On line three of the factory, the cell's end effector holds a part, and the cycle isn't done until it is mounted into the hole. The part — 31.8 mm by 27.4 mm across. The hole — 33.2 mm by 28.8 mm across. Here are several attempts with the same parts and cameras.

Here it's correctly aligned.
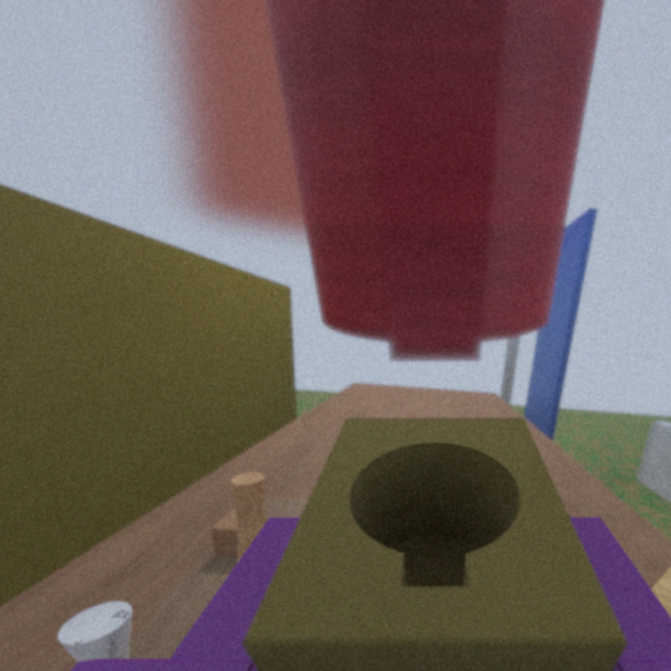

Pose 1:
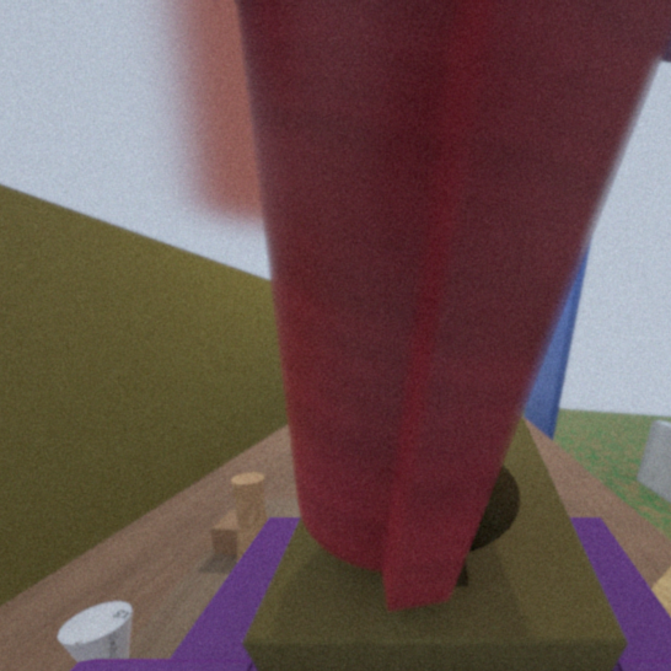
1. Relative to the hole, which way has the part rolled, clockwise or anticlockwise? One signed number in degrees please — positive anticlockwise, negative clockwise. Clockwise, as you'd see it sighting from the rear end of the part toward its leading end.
+15
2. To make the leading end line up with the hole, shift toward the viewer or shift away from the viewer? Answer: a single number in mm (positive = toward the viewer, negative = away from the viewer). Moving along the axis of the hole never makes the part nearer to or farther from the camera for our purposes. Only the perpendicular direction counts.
-4

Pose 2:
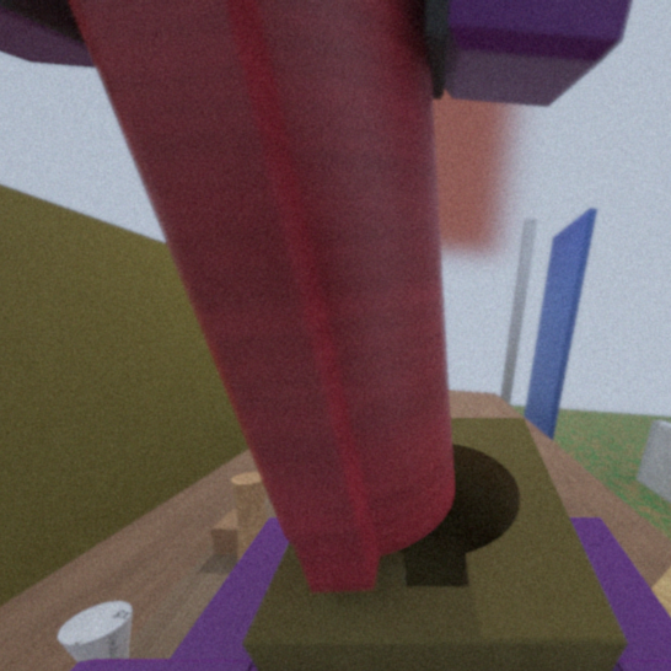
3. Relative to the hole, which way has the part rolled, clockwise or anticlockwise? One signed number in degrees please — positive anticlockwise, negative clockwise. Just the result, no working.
0
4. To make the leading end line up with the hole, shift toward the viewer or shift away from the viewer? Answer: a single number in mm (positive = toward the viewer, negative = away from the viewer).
-2

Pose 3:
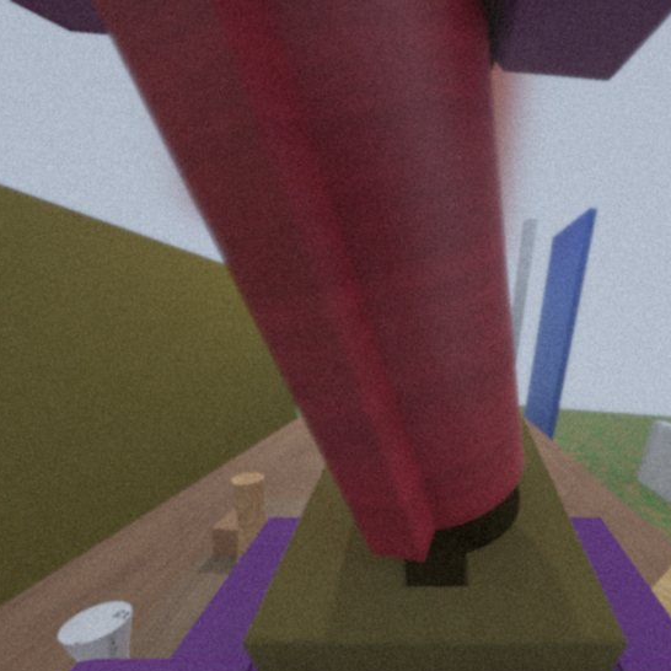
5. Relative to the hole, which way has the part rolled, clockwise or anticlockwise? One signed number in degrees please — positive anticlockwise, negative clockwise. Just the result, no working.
-17
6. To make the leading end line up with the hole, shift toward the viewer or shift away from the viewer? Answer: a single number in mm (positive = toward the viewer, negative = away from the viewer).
0

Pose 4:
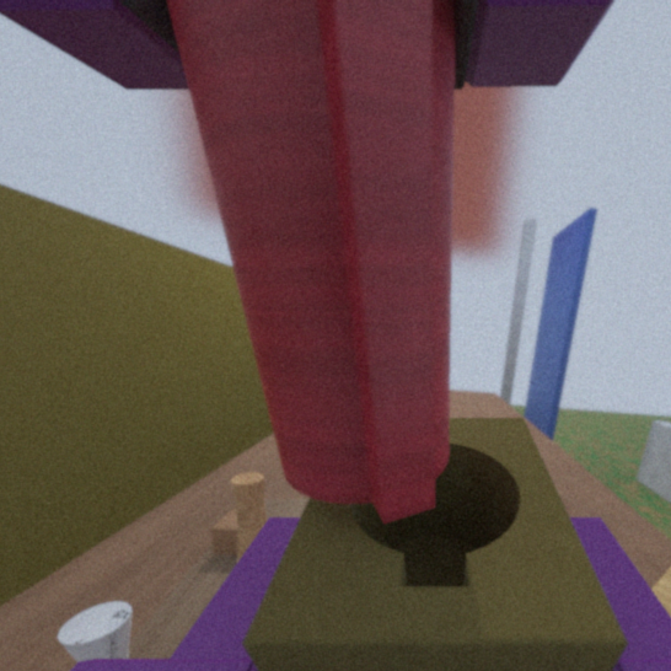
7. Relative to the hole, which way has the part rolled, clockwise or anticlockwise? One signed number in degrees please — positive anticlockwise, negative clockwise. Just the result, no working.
+27
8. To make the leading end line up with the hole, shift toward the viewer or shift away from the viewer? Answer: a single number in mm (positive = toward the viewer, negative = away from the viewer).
+5

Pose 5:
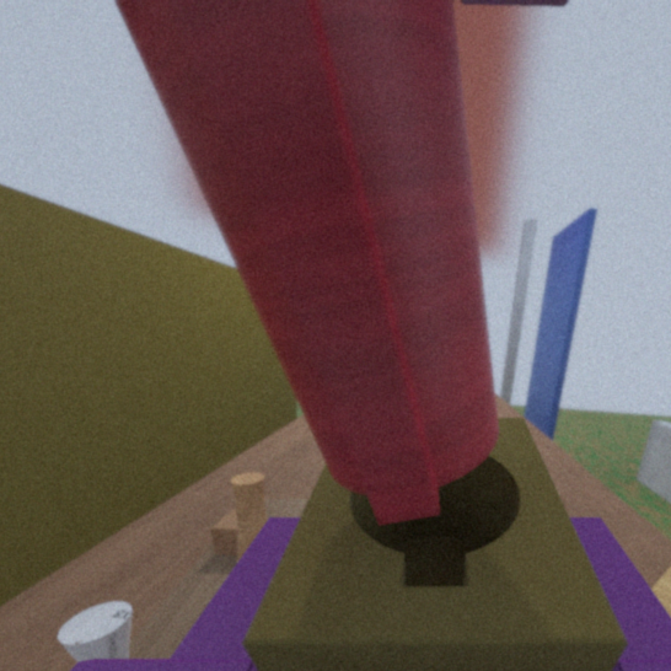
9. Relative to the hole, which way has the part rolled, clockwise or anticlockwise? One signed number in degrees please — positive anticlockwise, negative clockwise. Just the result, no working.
+2
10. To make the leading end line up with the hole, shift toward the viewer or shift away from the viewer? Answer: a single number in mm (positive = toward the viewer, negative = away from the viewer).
+2

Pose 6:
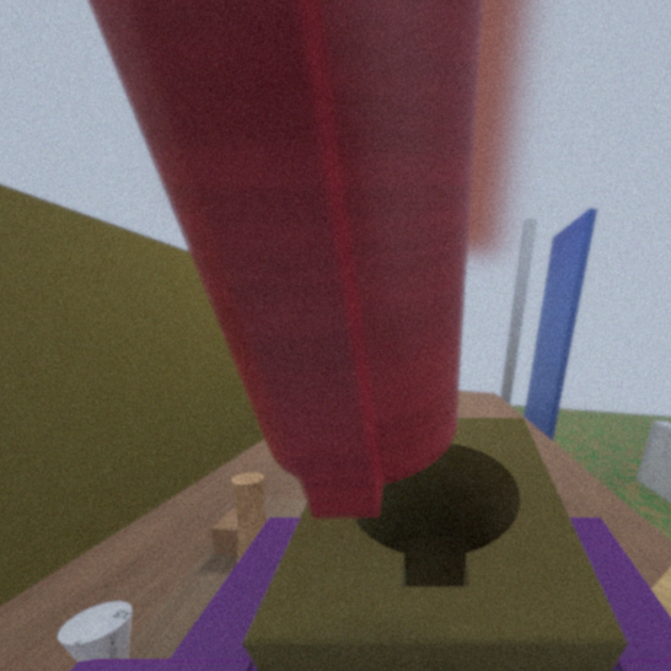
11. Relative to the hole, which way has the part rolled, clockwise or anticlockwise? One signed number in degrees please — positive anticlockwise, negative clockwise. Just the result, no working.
+2

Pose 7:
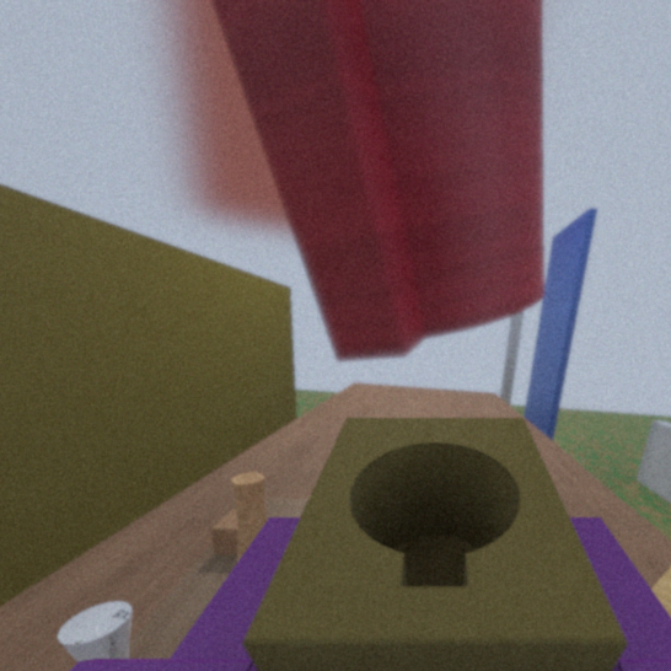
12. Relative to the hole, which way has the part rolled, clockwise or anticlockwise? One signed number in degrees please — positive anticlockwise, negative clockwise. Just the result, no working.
-19
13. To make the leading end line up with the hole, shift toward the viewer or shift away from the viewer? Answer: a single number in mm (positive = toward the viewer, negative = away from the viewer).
+2
